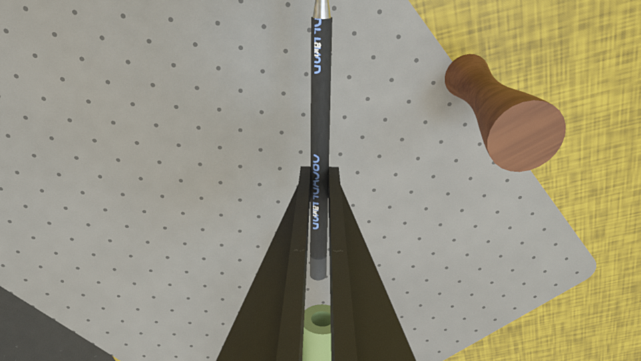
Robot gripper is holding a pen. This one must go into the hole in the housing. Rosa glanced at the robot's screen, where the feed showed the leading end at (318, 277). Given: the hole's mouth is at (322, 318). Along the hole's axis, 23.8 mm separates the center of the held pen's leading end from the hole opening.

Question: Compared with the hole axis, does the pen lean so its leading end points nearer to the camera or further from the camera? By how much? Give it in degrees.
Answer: Nearer, 0.4 degrees

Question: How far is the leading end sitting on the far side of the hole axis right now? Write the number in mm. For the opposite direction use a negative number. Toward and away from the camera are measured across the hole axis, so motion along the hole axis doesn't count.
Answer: 0
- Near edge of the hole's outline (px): (322, 326)
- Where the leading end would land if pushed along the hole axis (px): (317, 318)
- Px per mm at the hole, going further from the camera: 1.5

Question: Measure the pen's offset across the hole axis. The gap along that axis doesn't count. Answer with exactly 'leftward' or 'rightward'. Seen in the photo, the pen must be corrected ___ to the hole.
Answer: rightward

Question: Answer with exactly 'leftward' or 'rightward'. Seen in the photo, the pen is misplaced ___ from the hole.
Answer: leftward
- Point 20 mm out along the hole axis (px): (322, 284)
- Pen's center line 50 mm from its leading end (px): (319, 174)
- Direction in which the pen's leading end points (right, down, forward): [-0.01, 0.90, 0.43]
